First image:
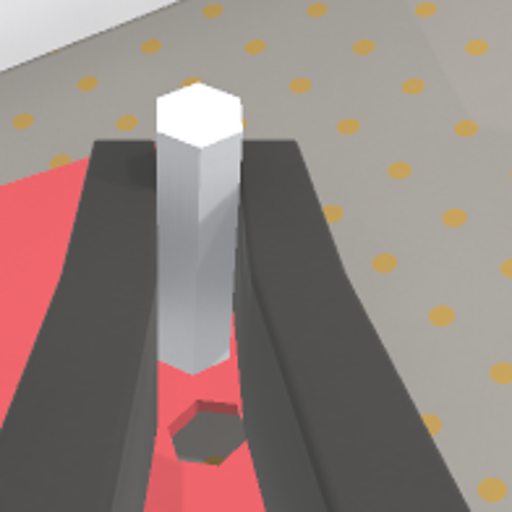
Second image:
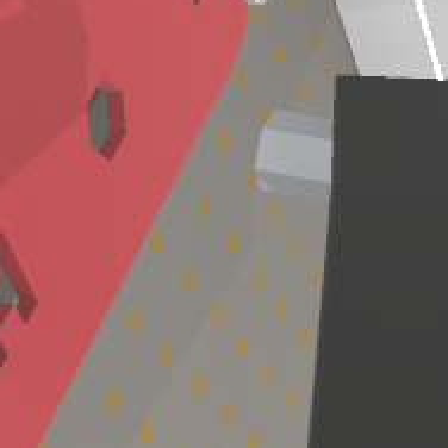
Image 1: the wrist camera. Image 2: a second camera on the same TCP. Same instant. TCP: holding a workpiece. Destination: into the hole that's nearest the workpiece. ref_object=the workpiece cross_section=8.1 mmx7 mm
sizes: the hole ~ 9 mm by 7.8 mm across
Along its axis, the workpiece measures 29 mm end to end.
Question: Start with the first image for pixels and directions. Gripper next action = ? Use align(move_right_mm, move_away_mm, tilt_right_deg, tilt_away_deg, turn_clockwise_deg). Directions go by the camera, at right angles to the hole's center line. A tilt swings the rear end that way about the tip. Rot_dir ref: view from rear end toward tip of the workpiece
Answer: align(-1.1, 3.4, -12, 1, -14)
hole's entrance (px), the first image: [207, 432]
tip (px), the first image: [191, 342]
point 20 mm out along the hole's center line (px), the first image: [172, 315]
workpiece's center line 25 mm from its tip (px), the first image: [198, 153]
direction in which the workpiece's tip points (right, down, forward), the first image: [0.00, 0.71, 0.70]
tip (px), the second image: [268, 149]
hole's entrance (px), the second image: [106, 119]
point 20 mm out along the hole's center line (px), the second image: [281, 120]
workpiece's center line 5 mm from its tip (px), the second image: [315, 158]
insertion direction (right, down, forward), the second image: [-0.94, -0.01, 0.33]
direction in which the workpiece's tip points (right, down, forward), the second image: [-0.96, -0.17, 0.21]
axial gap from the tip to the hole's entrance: 19.4 mm
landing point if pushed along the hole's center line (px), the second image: [97, 147]
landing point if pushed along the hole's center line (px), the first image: [225, 454]
